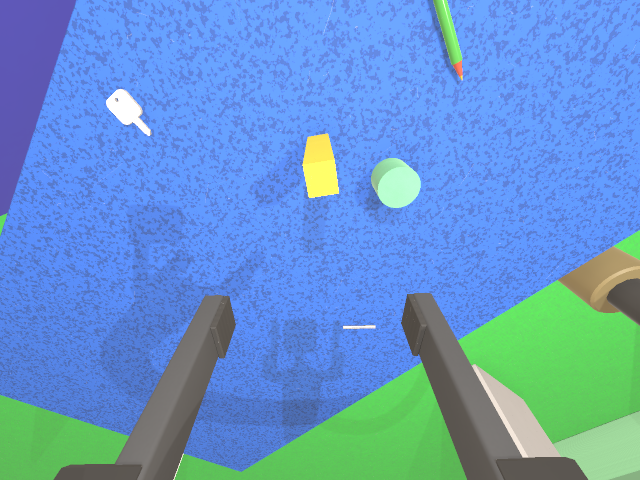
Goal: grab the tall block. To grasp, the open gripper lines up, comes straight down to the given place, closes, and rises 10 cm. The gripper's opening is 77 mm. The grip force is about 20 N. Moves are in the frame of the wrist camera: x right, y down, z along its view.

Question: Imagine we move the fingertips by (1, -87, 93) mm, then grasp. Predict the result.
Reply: It's held firmly, and lifts cleanly.
